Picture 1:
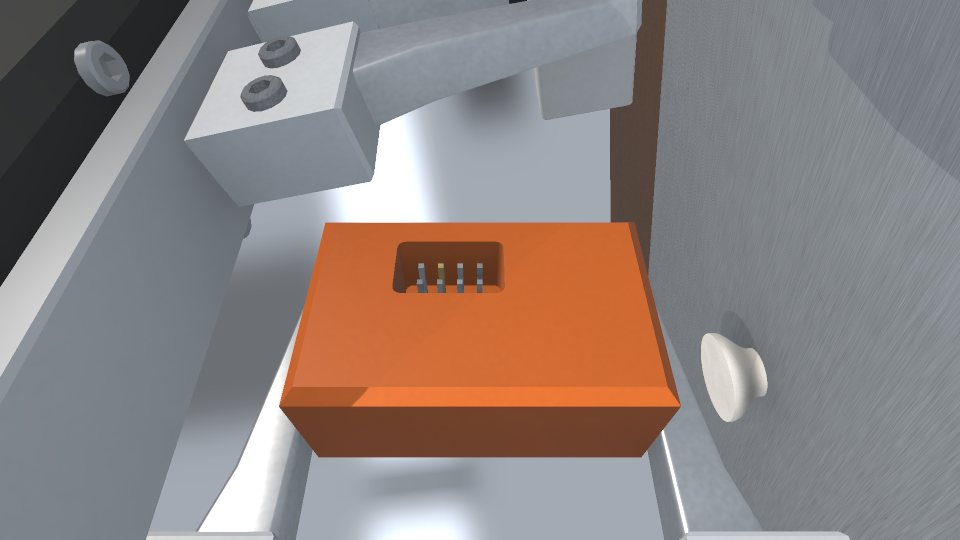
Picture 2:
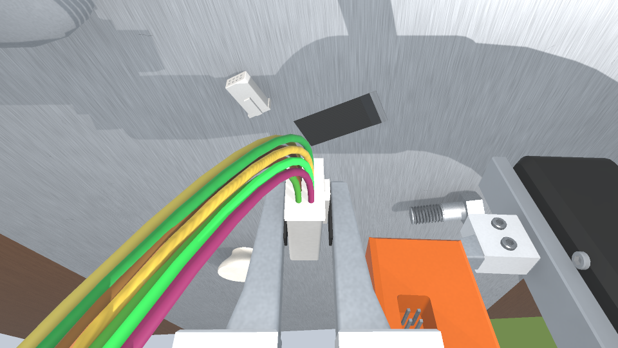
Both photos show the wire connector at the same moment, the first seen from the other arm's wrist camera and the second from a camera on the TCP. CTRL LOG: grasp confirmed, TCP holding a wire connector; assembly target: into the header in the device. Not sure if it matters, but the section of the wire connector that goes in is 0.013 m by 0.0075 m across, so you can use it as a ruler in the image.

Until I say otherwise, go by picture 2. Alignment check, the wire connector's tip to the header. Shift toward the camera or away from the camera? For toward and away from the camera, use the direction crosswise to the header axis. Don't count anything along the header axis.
Toward
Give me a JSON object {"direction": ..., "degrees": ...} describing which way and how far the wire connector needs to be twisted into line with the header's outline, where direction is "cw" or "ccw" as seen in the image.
{"direction": "cw", "degrees": 2}
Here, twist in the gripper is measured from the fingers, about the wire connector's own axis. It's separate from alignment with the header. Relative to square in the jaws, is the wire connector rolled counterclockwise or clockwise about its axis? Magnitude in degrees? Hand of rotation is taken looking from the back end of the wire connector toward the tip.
0°
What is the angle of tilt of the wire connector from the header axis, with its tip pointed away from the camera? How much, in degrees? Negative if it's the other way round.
10
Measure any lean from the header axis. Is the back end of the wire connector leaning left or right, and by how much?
Right, 3°
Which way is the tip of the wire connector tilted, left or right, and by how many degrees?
Left, 3 degrees
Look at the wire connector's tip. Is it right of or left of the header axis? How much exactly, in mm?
Left, 31 mm
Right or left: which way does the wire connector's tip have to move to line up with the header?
Right
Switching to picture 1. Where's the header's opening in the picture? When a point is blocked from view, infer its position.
(449, 266)
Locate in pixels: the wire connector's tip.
(582, 98)
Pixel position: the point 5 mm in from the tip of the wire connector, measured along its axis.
(582, 68)
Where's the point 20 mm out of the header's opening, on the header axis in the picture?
(439, 133)
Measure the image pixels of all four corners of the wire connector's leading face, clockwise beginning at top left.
(536, 91), (622, 76), (633, 105), (542, 122)
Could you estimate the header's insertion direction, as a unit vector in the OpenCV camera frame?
[0.00, 0.61, 0.79]
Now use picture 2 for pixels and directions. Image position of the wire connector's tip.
(304, 237)
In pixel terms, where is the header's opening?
(418, 322)
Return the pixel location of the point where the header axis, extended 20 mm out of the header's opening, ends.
(442, 277)
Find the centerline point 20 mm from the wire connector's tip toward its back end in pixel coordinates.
(304, 195)
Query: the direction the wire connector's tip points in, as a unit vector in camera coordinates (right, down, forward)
[-0.01, 0.60, 0.80]
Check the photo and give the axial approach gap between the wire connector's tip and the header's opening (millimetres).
6 mm
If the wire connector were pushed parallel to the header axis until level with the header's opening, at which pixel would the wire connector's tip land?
(304, 249)
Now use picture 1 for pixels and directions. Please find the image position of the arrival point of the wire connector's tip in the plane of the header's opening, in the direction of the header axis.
(577, 129)
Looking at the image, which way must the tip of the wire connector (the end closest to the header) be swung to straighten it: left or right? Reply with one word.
left
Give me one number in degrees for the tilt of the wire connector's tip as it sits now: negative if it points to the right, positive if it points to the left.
-10°
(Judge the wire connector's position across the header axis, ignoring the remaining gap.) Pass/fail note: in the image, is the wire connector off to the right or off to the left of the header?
Off to the right
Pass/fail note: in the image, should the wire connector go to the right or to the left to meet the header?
To the left
